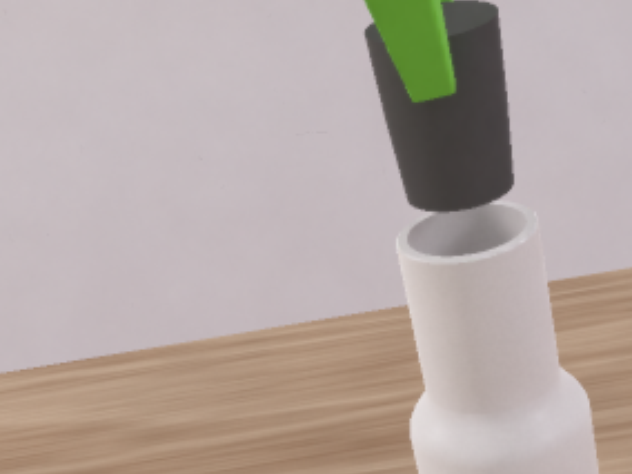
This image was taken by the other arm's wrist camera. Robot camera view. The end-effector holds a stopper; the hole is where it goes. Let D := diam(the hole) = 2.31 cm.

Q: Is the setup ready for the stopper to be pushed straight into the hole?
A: Yes. It's lined up and straight, so slide it straight in.
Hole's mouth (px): (466, 229)
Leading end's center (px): (460, 189)
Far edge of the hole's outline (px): (462, 206)
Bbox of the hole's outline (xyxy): [406, 204, 526, 256]
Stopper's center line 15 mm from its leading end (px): (447, 112)
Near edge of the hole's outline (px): (470, 254)
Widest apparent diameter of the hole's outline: 121 px
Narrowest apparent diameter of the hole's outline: 49 px
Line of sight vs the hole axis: 66 degrees
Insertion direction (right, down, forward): [0.16, 0.86, 0.49]
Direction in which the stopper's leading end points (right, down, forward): [0.16, 0.86, 0.49]
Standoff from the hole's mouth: 8 mm
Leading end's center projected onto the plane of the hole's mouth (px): (467, 229)
